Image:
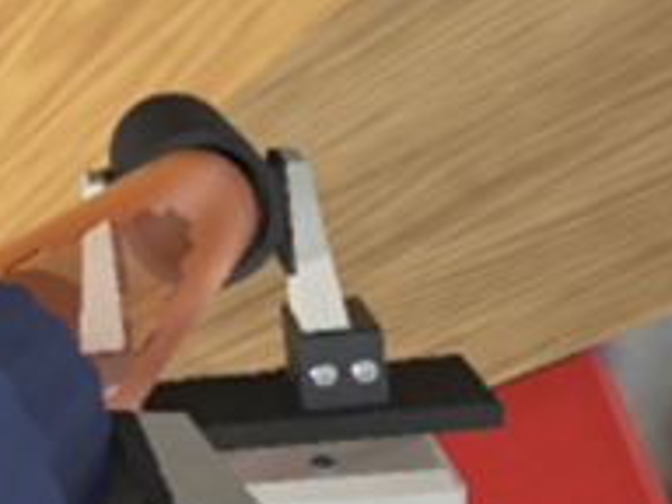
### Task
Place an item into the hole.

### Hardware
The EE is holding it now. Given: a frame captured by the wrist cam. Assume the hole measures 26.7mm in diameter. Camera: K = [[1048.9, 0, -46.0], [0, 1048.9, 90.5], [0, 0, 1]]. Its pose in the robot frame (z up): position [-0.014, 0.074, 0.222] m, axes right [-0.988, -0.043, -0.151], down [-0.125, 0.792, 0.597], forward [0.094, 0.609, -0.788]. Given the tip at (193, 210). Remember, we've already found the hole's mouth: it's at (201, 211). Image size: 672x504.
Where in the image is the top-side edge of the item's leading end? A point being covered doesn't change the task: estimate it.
(195, 154)
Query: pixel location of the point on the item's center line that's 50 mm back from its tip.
(132, 265)
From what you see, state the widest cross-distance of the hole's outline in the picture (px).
138 px
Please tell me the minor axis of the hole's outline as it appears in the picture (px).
131 px
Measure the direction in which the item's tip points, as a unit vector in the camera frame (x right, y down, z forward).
[0.39, -0.06, 0.92]
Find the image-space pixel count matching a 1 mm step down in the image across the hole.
5.0
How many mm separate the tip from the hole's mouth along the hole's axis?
Hard to tell at this size: roughly 0 to 8 mm. A closer look would settle it.
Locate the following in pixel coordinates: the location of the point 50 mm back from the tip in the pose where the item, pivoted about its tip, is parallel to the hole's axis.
(232, 291)
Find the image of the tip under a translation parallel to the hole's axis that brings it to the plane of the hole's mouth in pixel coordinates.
(190, 204)
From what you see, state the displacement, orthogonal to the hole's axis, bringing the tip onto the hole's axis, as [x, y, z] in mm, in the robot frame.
[-2.5, 1.1, 0.6]
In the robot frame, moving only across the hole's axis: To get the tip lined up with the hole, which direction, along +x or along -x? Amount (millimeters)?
-x, 2.5 mm
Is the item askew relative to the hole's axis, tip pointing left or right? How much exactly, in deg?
Right, 17 degrees
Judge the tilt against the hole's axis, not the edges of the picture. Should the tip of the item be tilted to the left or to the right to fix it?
The tip should be tilted to the left.
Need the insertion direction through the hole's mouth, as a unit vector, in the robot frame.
[0.00, 0.50, -0.87]
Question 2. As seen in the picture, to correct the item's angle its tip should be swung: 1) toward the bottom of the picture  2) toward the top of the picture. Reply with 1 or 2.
2
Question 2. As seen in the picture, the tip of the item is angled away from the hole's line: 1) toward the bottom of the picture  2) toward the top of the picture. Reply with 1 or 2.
1
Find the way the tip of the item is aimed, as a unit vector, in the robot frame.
[-0.29, 0.50, -0.82]
